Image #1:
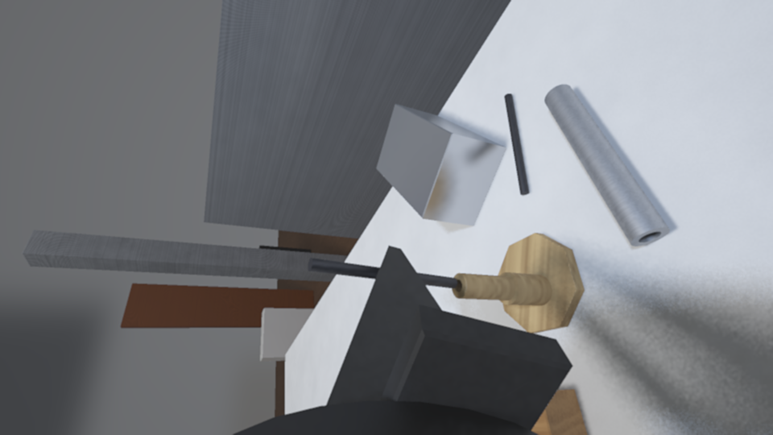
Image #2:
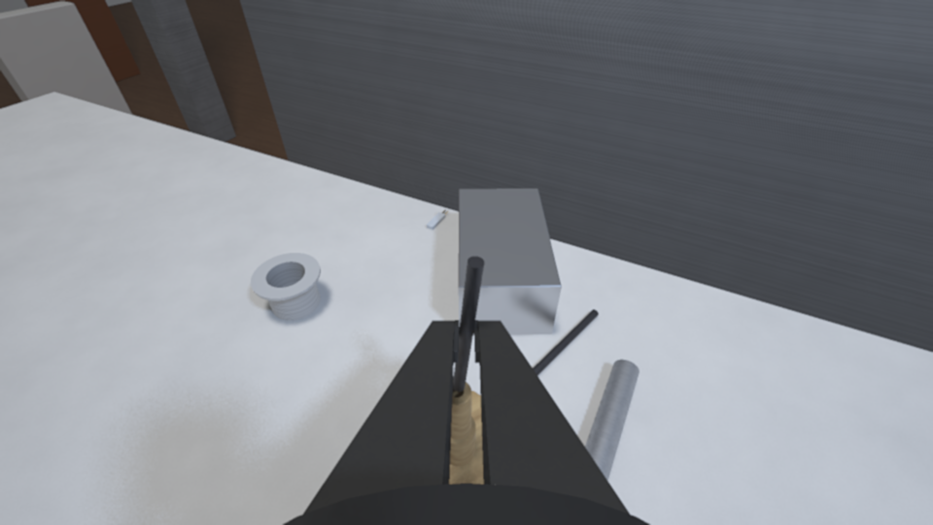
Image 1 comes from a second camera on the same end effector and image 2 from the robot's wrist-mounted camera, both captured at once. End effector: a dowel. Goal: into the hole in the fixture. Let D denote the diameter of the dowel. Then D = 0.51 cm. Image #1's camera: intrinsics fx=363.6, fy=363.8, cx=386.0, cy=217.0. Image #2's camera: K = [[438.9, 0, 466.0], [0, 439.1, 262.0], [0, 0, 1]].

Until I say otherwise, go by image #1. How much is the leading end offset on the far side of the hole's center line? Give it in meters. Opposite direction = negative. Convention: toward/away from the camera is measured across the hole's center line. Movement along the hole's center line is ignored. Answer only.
0.0003

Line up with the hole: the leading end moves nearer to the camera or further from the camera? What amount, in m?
nearer, 0.0003 m

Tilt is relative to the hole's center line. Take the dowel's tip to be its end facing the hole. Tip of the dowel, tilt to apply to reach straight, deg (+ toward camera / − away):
4°

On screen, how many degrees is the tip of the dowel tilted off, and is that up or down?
3°, down

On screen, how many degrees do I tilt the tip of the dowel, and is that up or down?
3°, up
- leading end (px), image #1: (453, 283)
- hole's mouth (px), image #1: (458, 285)
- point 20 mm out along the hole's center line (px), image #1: (421, 283)
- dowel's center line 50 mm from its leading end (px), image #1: (355, 270)
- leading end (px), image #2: (458, 385)
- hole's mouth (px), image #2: (457, 391)
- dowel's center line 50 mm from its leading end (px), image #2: (470, 303)
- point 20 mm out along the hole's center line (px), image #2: (456, 361)
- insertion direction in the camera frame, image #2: [0.00, 0.74, 0.67]
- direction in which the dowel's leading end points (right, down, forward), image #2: [-0.08, 0.72, 0.69]
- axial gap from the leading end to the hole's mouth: 0.0025 m
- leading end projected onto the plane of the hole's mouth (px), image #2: (458, 389)
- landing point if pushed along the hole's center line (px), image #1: (458, 283)
